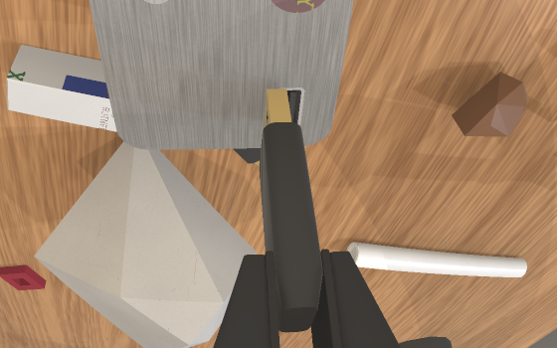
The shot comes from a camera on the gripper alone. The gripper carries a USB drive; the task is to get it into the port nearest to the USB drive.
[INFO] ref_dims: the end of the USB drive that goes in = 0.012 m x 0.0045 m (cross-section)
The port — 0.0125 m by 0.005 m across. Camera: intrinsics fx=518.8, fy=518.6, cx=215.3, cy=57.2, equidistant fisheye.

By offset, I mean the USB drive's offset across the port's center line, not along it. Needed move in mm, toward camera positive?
-3.0 mm
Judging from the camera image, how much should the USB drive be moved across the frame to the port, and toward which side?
3.1 mm toward the right
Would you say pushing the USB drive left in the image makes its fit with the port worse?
Yes
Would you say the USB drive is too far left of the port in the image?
Yes
